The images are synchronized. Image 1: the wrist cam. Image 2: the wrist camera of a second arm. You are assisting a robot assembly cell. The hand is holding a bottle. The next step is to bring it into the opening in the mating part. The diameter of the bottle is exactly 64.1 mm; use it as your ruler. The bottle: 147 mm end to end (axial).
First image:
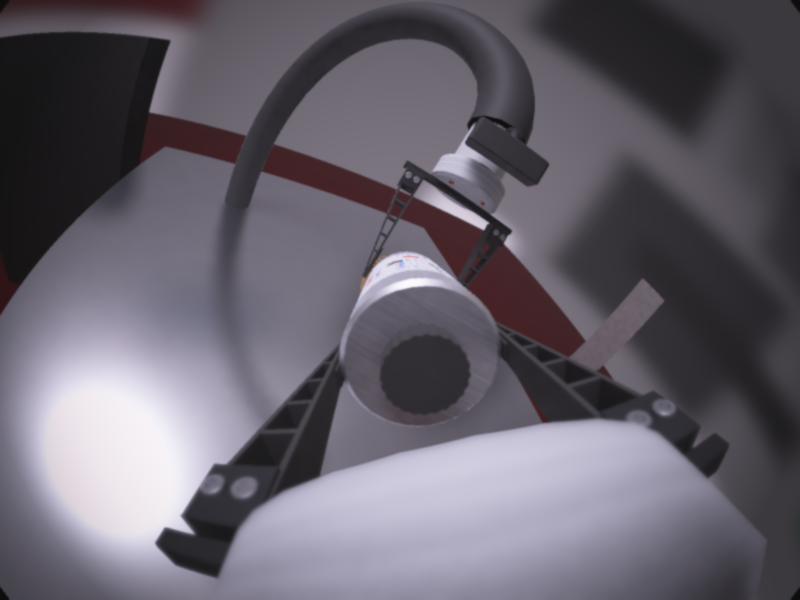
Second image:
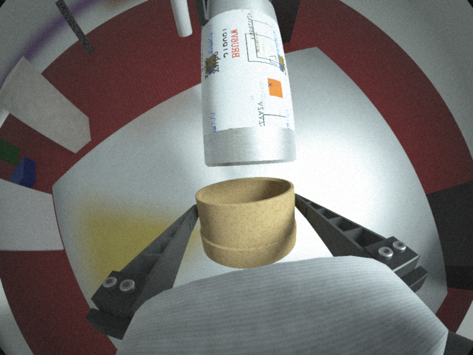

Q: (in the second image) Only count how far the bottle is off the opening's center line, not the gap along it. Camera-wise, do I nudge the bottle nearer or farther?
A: farther
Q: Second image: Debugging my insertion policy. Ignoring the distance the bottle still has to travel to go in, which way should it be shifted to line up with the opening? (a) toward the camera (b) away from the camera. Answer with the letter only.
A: b
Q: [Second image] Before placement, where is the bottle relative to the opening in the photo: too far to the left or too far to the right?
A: It's too far to the right.
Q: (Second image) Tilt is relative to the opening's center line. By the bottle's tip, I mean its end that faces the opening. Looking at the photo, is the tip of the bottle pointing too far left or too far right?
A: It's pointing too far left.
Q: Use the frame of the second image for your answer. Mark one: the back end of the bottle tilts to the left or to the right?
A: right
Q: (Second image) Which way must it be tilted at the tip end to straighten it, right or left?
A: right
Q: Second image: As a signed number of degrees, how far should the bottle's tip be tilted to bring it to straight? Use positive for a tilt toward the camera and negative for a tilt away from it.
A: -6°
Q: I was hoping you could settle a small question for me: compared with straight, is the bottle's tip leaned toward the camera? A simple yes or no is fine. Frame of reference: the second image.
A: Yes
